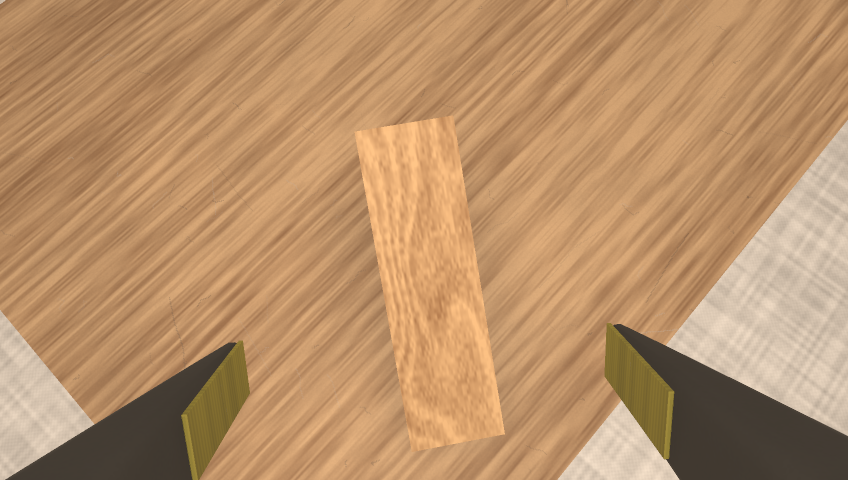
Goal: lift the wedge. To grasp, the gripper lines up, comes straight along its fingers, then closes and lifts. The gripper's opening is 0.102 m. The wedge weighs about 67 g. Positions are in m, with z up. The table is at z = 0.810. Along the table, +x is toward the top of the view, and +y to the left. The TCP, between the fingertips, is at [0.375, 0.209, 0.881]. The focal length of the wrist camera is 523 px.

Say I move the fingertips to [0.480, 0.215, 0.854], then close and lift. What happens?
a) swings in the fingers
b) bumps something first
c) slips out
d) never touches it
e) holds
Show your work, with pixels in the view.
Open fingertips: [281, 91] and [543, 80]
Their height above the table: 0.044 m
Way in: clear.
Between the pads: nothing. They close 0.004 m to the side of it.
Answer: d

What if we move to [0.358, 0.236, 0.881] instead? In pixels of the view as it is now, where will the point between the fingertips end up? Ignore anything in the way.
[331, 420]

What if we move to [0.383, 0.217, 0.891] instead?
[398, 324]
